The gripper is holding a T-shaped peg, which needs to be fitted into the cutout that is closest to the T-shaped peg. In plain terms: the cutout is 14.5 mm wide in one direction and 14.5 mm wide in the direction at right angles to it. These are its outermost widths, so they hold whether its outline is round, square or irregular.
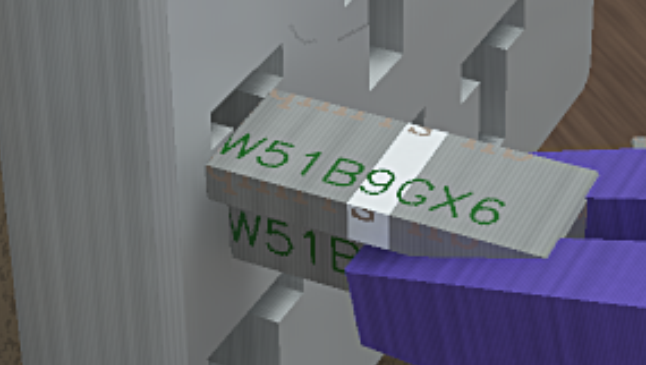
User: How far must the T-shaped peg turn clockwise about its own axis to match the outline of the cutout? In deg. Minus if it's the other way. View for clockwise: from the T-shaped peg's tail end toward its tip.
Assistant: 1
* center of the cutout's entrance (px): (249,136)
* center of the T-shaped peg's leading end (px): (239,183)
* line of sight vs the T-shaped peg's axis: 67°

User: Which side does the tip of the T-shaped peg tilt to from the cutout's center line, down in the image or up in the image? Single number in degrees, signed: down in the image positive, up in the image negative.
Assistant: 1
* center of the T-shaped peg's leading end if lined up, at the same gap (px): (253,137)
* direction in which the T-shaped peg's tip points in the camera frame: [-0.90, -0.18, 0.40]
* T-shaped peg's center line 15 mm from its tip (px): (375,220)
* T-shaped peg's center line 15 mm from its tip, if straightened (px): (372,223)
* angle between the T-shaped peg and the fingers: 10°
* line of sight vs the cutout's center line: 65°
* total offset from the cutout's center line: 5 mm
